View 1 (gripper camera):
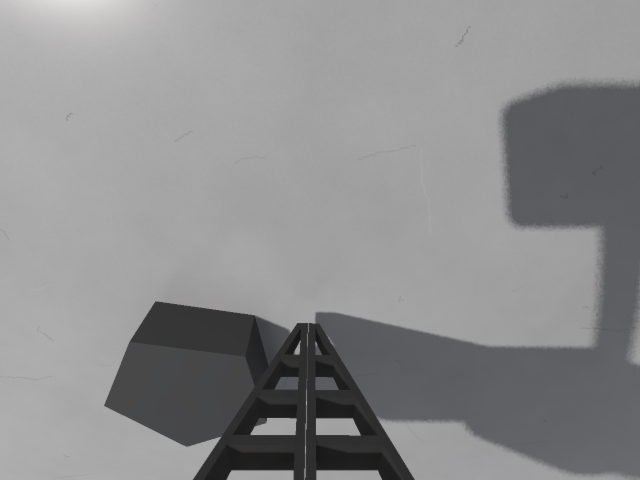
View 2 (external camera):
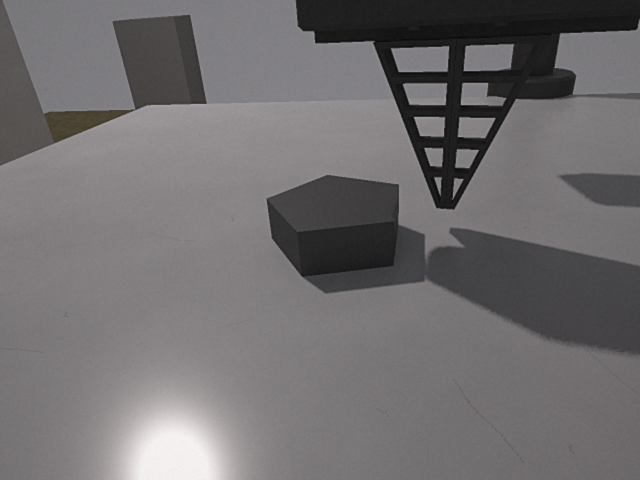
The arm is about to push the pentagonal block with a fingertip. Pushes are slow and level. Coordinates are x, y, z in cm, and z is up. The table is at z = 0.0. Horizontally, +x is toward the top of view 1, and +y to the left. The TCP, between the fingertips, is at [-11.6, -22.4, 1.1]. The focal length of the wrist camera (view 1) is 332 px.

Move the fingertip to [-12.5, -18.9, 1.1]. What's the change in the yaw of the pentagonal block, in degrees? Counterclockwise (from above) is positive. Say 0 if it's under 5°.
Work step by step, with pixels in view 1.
The push goes from [308, 328] to [225, 345].
In view 1, it goes mostly left.
The center of mass is at [196, 375].
The push's line passes above the center of mass.
Pushing left, above the center of mass, turns it counterclockwise.
Answer: 14
